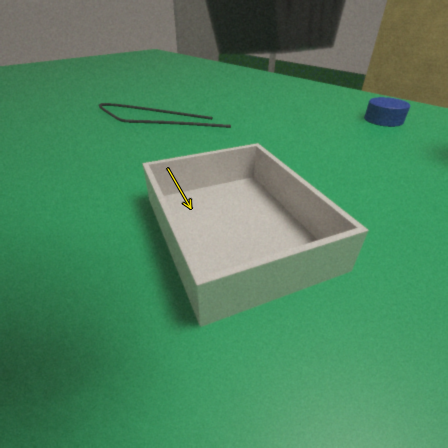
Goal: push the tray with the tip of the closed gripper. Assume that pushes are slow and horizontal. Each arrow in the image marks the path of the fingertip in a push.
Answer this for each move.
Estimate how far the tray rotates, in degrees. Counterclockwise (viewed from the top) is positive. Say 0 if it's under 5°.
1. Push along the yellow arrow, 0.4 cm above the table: 12
